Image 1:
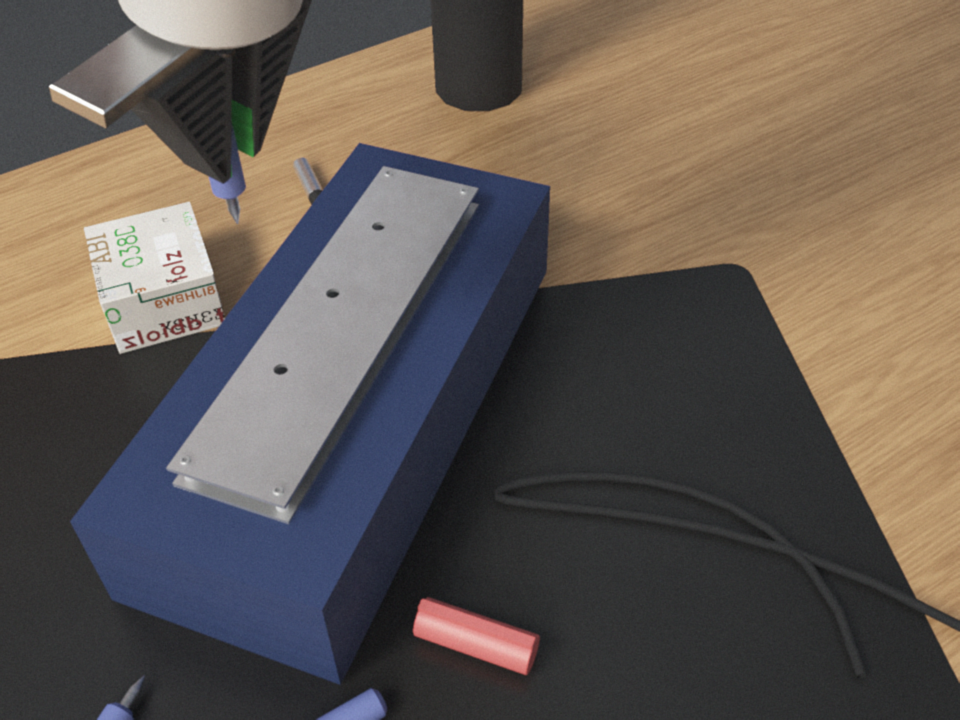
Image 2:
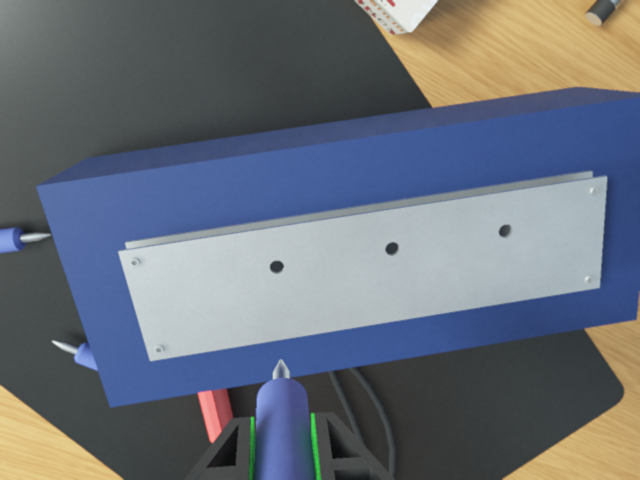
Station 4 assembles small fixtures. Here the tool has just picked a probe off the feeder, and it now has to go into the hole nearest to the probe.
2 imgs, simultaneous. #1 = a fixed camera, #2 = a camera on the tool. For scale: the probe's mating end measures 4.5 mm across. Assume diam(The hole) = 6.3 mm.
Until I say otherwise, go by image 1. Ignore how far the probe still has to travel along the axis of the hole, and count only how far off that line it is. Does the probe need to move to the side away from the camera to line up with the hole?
No
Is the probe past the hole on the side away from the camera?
Yes
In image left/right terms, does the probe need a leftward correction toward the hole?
No
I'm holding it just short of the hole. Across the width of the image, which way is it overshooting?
To the left.
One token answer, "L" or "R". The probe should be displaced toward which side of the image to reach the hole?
R
